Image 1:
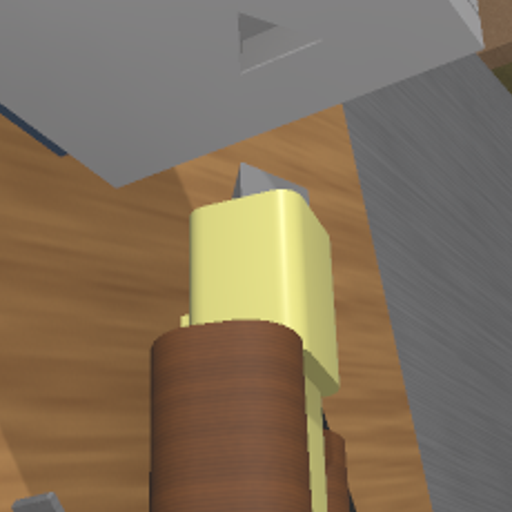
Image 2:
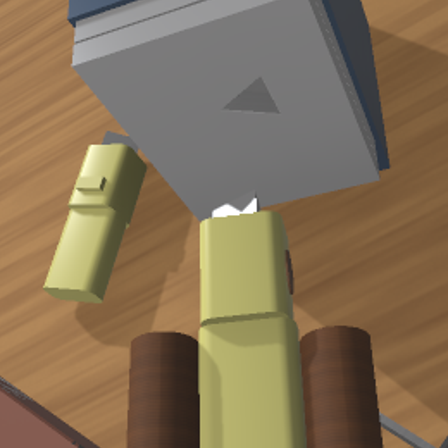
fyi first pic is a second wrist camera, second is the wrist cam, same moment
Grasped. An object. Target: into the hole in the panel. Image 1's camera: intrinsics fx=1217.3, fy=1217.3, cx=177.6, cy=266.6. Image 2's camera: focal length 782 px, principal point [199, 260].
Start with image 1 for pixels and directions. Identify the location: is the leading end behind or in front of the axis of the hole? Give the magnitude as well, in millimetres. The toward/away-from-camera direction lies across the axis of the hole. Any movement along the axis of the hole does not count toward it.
2.5 mm in front
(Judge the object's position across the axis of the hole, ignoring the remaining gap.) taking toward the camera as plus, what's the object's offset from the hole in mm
+2.5 mm
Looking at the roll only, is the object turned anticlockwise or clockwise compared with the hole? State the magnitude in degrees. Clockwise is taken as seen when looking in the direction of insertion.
9.8° clockwise
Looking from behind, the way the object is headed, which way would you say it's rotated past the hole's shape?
Clockwise.
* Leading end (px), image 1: [259, 185]
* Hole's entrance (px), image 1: [267, 42]
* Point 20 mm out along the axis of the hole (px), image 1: [272, 176]
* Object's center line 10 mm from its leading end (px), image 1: [261, 261]
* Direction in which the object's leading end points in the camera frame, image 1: [0.00, -0.88, 0.48]
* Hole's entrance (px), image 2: [254, 100]
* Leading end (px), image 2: [243, 205]
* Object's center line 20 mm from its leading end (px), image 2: [247, 307]
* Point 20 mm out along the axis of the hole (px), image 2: [258, 188]
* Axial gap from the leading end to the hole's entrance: 22.9 mm
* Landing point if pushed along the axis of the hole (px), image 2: [239, 105]
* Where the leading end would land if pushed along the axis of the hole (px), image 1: [253, 30]
